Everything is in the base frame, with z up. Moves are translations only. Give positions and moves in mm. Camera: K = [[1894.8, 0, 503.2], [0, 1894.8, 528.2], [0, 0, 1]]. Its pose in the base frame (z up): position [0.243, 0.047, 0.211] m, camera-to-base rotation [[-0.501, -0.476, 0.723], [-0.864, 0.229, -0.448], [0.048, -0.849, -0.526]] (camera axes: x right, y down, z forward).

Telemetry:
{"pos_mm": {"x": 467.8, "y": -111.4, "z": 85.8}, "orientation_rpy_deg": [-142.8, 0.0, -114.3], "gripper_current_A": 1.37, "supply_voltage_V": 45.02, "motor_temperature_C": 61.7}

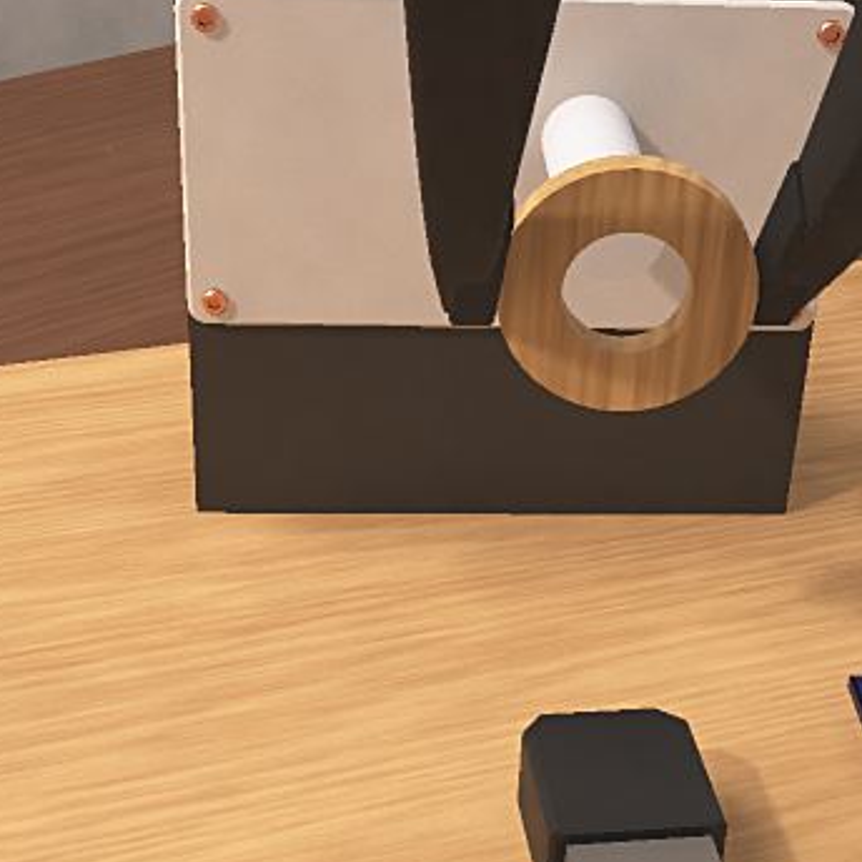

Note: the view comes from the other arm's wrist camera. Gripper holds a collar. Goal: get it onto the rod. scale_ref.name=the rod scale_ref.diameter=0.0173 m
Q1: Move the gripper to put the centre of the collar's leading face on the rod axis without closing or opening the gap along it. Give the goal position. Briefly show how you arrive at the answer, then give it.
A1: Now at {"x": 467.8, "y": -111.4, "z": 85.8}
Move by {"x": -1.0, "y": -2.0, "z": -3.9}
x: 467.8 - 1.0 = 466.8
y: -111.4 - 2.0 = -113.4
z: 85.8 - 3.9 = 81.9
Answer: {"x": 466.8, "y": -113.4, "z": 81.9}
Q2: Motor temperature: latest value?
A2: 61.7 C
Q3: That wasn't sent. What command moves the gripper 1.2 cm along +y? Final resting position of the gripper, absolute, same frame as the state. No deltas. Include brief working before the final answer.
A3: Now at {"x": 467.8, "y": -111.4, "z": 85.8}
Move by {"x": 0.0, "y": 12.0, "z": 0.0}
x: 467.8 + 0.0 = 467.8
y: -111.4 + 12.0 = -99.4
z: 85.8 + 0.0 = 85.8
Answer: {"x": 467.8, "y": -99.4, "z": 85.8}
